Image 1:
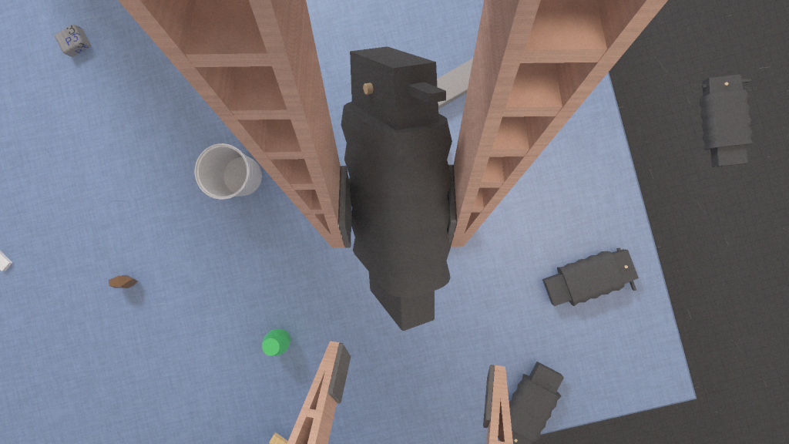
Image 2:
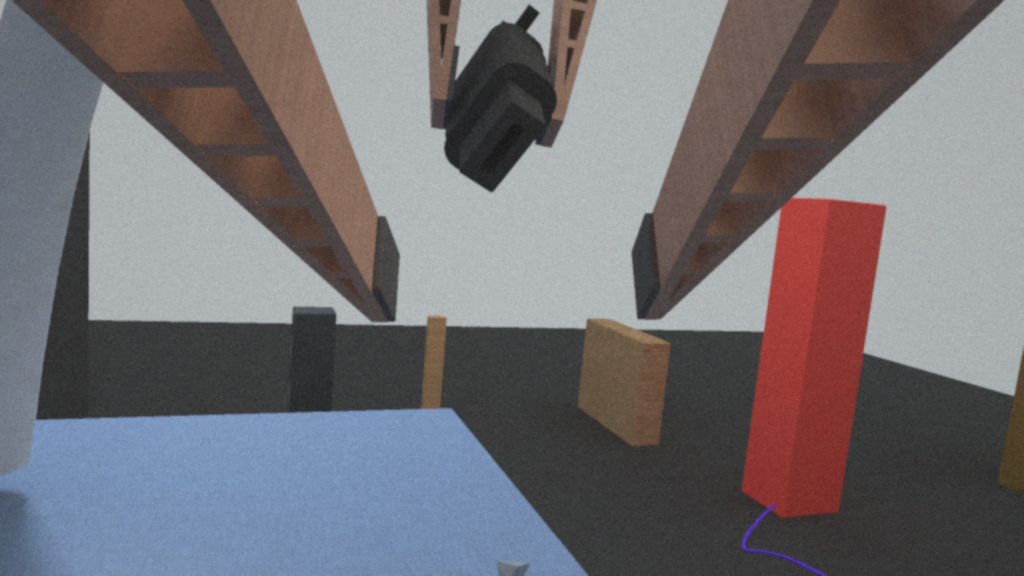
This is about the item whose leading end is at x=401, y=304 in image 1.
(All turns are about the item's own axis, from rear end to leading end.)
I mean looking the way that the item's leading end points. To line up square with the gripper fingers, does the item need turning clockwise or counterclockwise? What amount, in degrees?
clockwise, 26 deg
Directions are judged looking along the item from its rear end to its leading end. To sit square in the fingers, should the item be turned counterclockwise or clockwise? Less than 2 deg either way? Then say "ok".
clockwise
